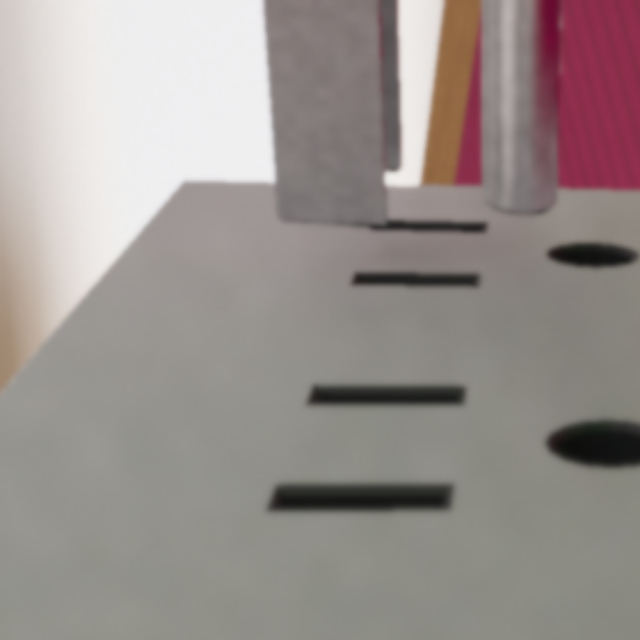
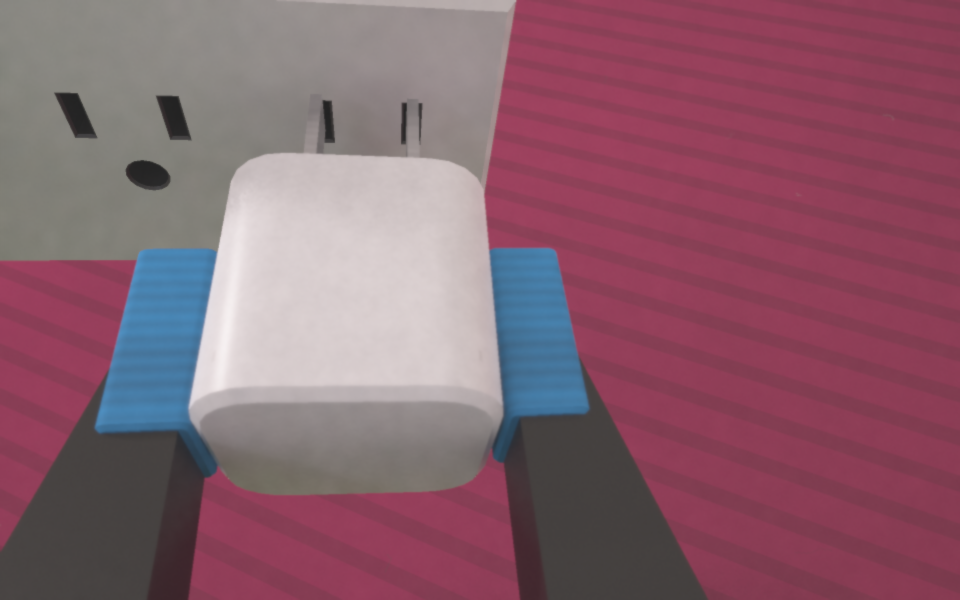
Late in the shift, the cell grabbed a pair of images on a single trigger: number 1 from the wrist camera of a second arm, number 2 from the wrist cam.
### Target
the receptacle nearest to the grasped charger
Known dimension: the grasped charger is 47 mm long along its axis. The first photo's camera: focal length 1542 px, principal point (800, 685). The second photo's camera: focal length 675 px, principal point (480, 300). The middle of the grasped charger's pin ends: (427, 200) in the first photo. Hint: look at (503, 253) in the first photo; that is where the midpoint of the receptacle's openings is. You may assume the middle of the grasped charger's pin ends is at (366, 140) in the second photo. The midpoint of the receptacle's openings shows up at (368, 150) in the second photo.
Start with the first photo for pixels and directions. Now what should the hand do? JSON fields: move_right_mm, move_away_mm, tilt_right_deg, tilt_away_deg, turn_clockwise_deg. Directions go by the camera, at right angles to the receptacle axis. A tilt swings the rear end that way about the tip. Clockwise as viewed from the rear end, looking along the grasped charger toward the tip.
{"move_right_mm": 4.7, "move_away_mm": -0.1, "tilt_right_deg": -3, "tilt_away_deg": 2, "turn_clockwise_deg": 0}
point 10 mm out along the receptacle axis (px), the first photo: (497, 93)
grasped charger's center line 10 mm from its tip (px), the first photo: (423, 35)
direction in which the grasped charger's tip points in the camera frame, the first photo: [-0.11, 0.84, 0.53]
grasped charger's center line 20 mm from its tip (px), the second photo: (361, 252)
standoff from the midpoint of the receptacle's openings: 3.3 mm
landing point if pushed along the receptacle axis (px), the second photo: (366, 125)
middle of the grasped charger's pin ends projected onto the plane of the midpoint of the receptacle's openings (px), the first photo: (430, 252)

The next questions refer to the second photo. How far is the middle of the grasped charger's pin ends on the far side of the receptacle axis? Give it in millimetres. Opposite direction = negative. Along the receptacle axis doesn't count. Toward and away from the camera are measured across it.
-4.7
